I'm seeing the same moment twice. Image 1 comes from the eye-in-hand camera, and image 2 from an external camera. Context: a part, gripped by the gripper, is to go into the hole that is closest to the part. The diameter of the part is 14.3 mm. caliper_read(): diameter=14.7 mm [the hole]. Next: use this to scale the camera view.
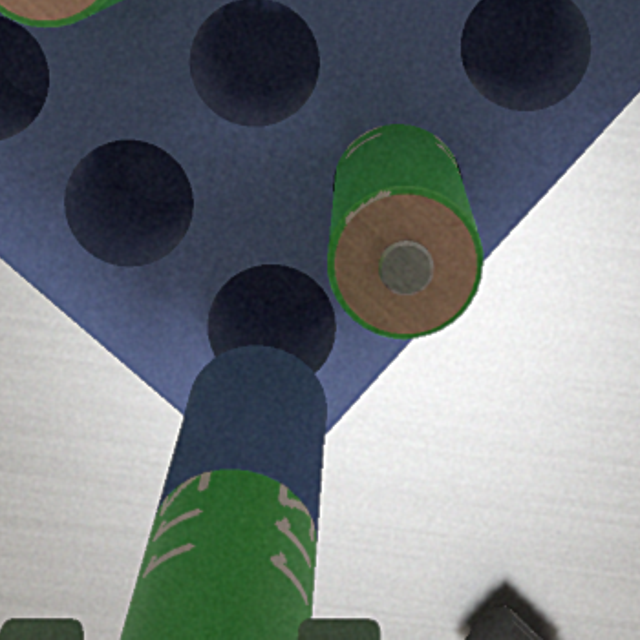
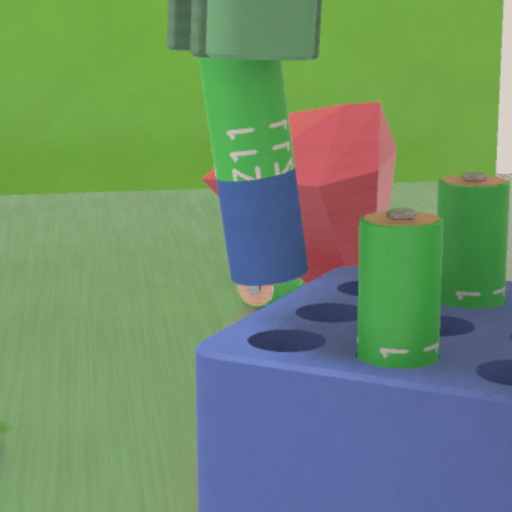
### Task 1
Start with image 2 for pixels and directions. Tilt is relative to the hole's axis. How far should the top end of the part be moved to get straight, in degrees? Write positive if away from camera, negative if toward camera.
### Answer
+2°

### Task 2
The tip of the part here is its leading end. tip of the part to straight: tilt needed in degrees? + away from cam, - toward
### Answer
-2°

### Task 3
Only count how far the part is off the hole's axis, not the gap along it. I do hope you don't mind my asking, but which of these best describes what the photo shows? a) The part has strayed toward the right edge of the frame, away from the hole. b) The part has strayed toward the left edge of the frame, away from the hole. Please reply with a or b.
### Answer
b

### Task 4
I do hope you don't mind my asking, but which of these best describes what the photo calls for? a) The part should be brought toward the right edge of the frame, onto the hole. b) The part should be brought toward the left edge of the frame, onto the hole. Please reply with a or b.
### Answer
a

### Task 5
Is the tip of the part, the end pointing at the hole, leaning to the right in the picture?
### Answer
Yes

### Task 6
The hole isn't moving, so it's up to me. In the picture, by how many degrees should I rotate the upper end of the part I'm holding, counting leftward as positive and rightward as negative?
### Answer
-8°

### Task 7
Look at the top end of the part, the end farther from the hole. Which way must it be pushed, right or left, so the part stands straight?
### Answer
Right
